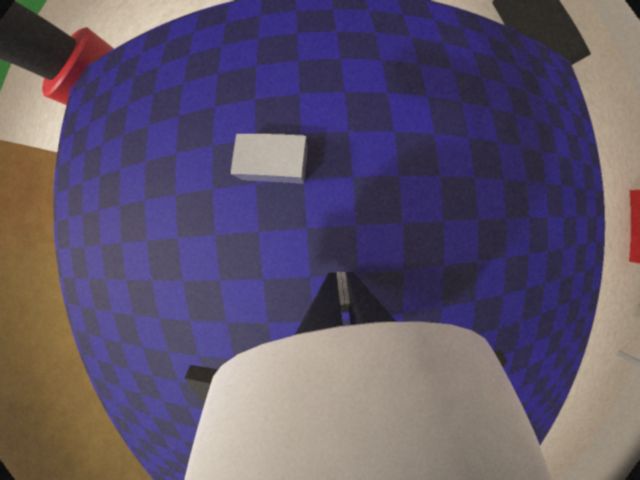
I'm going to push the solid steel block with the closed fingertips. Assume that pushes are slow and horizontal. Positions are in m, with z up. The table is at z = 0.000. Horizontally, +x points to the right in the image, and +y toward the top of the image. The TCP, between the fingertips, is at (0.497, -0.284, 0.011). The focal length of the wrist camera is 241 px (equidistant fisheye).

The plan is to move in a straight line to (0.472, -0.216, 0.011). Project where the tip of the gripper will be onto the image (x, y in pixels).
(291, 140)

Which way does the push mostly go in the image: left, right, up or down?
up

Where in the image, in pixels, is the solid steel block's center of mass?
(271, 159)

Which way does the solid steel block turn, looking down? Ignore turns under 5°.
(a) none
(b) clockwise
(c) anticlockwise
c
